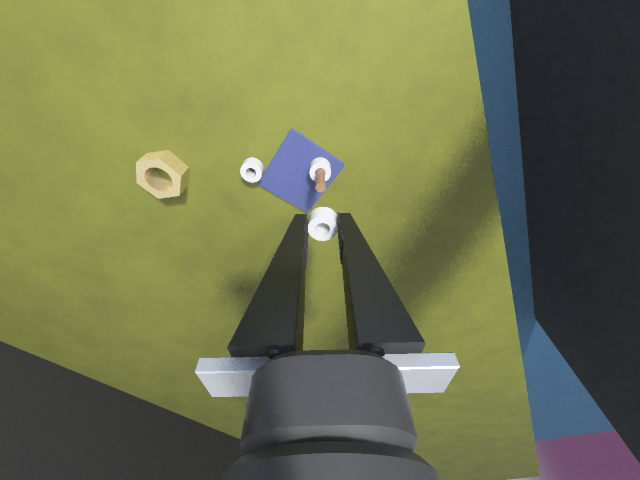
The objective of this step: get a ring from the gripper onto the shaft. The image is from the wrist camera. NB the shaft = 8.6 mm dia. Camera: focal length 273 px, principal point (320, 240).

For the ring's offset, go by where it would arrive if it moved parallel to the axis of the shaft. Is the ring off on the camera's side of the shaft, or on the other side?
the camera's side
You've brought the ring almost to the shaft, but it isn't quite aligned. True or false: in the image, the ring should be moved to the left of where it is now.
True
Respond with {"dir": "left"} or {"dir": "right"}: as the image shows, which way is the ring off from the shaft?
{"dir": "right"}
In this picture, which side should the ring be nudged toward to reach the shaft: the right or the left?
It should be nudged toward the left.
